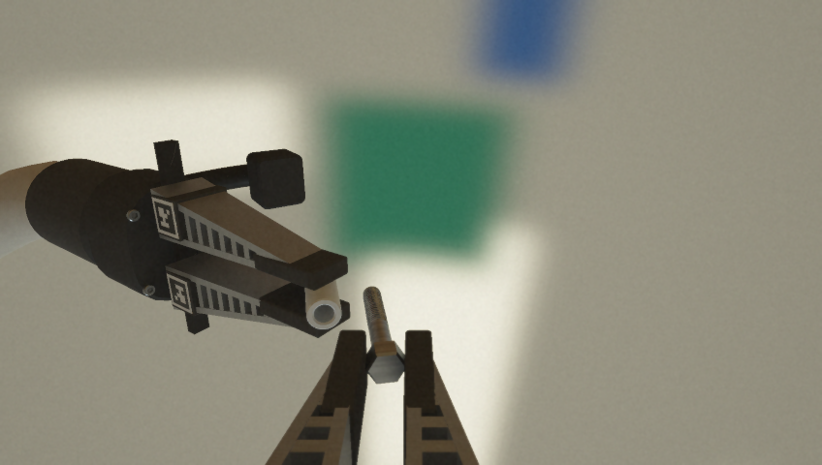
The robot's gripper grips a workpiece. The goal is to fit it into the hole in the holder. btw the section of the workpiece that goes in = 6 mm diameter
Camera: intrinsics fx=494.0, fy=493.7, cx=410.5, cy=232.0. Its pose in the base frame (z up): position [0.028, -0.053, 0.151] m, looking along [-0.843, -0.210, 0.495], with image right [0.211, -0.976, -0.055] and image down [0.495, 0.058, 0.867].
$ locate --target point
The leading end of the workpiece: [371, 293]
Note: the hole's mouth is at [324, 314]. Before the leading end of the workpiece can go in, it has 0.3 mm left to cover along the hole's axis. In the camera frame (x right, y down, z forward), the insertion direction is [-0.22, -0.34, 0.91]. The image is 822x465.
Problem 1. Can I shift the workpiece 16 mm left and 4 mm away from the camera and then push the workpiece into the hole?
No. Tilt the workpiece's rear end 3° right, pivoting on its tip. Then make that move, and push it straight in.
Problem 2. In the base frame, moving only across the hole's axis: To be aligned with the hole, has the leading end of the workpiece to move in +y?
Yes
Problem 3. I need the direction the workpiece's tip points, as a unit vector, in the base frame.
[-0.99, -0.05, 0.15]
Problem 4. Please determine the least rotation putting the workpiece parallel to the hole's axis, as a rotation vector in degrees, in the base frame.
[0, 1, -3]
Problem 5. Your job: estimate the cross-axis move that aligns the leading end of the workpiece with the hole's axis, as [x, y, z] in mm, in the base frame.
[1.0, 15.5, 6.1]
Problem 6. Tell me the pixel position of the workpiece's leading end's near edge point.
[370, 286]
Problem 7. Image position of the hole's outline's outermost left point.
[314, 317]
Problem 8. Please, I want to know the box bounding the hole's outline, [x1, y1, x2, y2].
[313, 305, 334, 323]
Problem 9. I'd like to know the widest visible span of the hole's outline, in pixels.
21 px
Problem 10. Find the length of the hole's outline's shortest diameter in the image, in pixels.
18 px
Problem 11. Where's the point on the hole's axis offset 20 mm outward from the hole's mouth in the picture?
[328, 349]
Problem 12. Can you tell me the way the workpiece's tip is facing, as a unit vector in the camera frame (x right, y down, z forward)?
[-0.17, -0.36, 0.92]
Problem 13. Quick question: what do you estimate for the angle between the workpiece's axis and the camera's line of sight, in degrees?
29°
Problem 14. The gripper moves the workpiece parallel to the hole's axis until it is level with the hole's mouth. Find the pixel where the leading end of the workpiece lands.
[371, 293]
